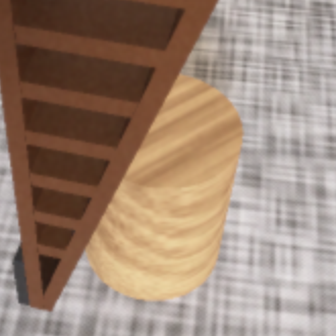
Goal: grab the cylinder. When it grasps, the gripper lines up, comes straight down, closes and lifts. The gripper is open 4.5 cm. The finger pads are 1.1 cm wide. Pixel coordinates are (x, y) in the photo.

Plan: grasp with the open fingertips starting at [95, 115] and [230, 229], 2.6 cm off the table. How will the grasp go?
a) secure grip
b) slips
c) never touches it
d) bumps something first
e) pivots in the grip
a
